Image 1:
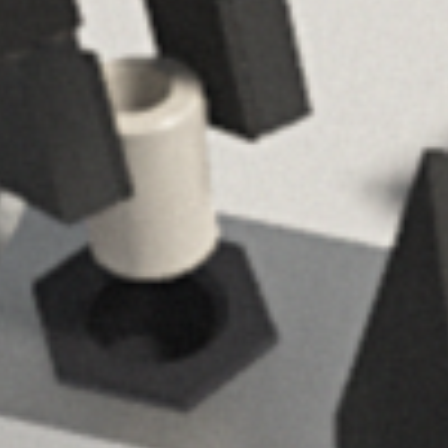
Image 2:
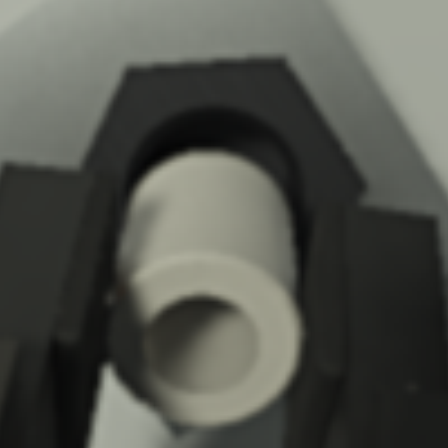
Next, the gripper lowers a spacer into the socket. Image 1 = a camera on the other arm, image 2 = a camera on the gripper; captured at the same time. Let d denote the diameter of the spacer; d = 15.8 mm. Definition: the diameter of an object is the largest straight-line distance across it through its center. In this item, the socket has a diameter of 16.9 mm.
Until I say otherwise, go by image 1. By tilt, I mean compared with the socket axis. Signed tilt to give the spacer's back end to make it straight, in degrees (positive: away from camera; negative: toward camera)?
-6°
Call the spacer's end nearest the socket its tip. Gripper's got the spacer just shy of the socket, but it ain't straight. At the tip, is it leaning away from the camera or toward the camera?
Toward
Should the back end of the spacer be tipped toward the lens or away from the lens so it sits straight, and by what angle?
Toward the lens, 6°
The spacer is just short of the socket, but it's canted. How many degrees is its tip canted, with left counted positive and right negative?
-6°
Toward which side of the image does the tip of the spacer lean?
Right
